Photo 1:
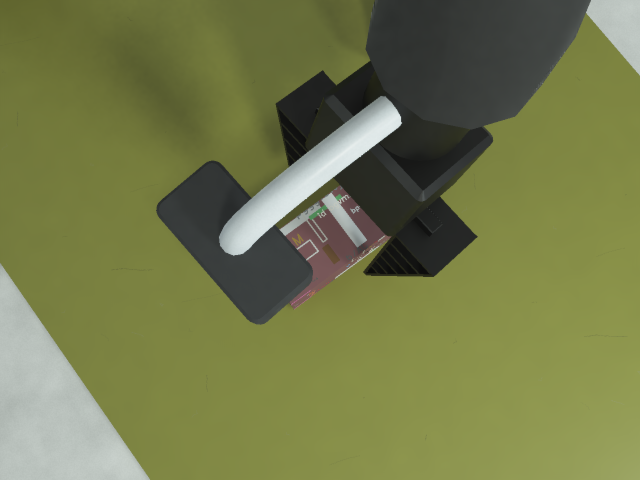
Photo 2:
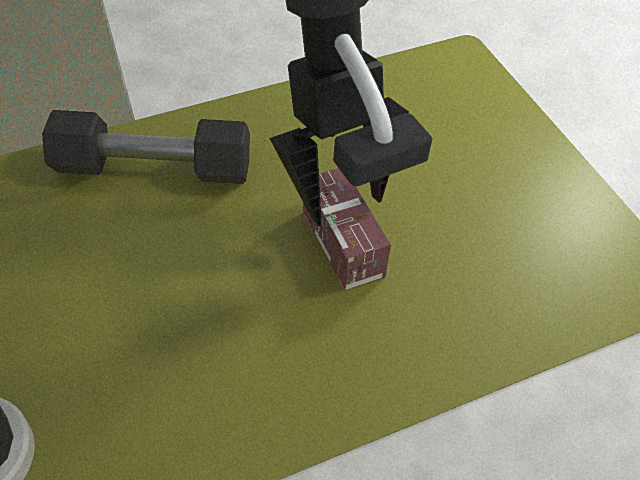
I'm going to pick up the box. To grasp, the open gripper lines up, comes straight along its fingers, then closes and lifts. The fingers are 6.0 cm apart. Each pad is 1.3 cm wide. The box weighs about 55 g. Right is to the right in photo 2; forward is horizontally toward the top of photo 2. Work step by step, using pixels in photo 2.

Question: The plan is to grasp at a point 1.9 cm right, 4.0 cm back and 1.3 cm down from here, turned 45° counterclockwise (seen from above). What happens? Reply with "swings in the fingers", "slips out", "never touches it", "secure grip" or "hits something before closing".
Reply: Open fingertips: (359, 279) and (376, 229)
Their height above the table: 3.8 cm
Way in: a finger hits the box at (367, 218).
Answer: hits something before closing
